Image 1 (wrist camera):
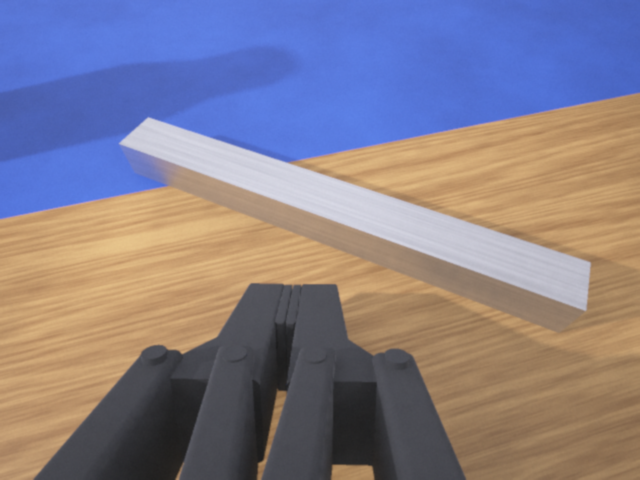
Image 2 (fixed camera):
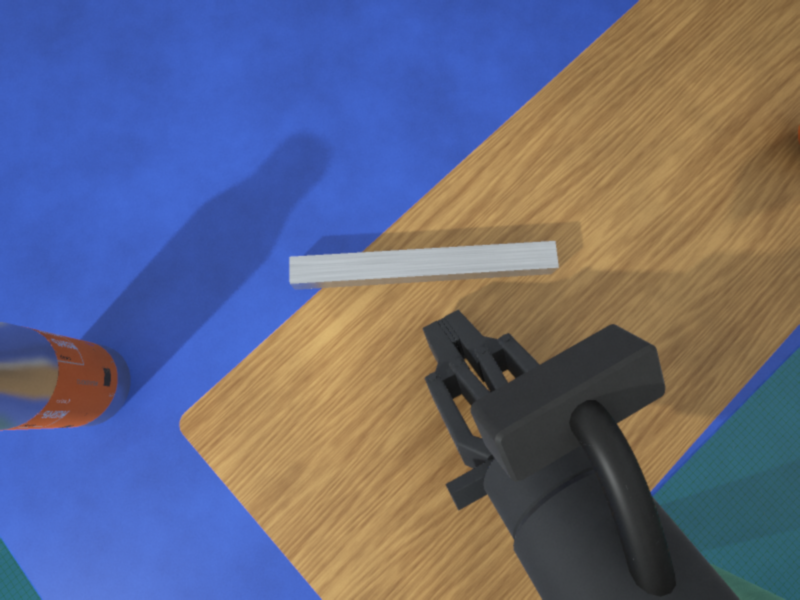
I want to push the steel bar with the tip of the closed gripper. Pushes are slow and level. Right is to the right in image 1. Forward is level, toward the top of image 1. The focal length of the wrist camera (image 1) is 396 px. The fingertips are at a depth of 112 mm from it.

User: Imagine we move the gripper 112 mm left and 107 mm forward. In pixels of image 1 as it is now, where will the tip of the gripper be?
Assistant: (51, 94)

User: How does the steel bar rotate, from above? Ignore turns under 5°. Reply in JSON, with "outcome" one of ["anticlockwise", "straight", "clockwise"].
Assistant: {"outcome": "straight"}

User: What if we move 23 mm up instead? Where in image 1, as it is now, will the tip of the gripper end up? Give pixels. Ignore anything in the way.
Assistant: (287, 273)

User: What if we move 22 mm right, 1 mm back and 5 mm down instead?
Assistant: (371, 325)

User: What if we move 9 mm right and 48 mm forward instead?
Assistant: (325, 189)

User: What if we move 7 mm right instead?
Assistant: (320, 316)

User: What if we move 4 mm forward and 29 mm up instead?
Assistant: (285, 246)
